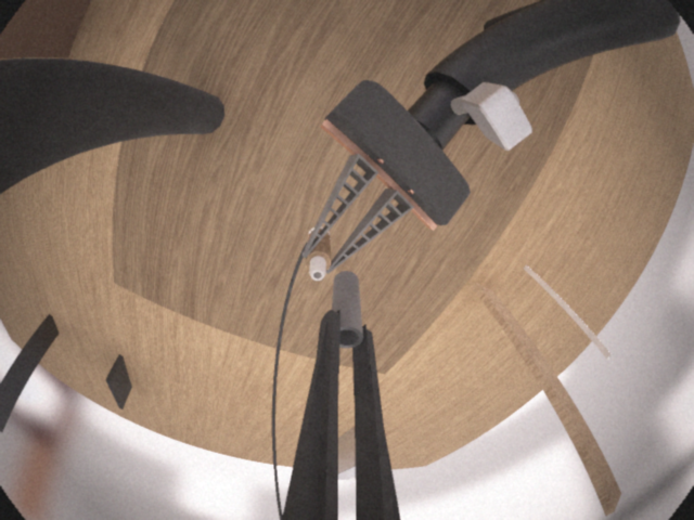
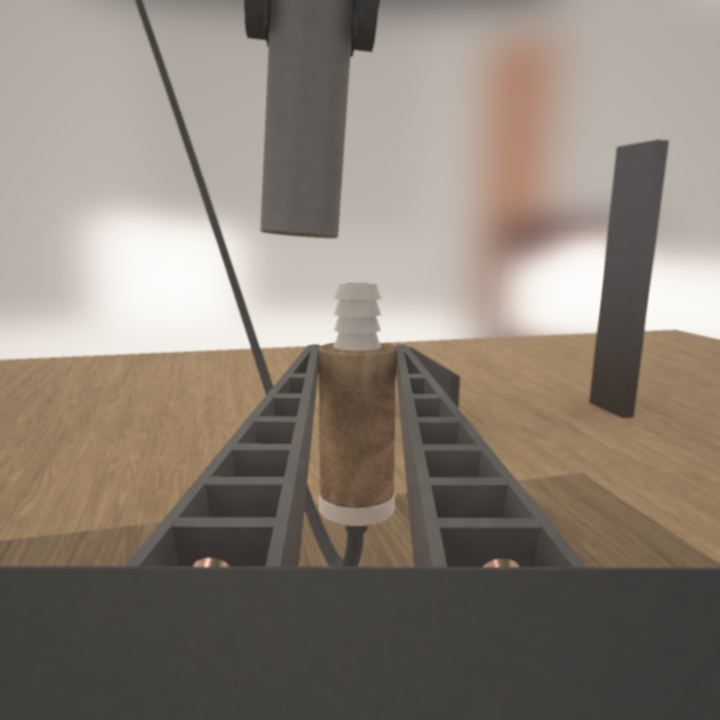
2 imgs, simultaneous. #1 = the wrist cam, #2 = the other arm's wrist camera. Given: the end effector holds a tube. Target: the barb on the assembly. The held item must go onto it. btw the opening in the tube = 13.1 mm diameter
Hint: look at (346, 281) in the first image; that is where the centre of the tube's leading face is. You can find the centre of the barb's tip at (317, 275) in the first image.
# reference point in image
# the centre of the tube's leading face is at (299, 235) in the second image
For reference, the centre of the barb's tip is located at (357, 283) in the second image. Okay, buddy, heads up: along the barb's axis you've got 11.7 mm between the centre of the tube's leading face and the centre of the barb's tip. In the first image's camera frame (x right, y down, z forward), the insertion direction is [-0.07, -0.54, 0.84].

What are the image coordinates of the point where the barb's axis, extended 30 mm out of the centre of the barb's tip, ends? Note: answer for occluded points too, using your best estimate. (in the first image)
(316, 302)

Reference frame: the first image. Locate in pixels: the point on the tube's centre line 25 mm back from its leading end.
(346, 304)

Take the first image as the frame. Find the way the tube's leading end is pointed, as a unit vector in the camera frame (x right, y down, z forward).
[-0.01, -0.52, 0.86]

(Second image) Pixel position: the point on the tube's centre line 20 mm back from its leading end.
(304, 144)

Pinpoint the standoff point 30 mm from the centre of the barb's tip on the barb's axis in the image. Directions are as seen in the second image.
(358, 162)

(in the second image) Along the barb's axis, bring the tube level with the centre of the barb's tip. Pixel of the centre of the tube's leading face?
(300, 286)

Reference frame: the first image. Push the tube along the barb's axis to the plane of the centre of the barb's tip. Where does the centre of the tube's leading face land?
(345, 271)

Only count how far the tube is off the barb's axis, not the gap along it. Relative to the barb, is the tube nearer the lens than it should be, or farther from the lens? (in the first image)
Nearer

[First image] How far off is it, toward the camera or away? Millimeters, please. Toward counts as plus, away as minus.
+2.6 mm

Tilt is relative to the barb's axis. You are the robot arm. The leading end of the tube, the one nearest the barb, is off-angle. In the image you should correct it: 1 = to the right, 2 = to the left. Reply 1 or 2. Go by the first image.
2

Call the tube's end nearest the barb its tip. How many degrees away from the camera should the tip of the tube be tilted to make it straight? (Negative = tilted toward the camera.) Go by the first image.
-2°

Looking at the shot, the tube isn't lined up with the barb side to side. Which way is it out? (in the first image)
Right
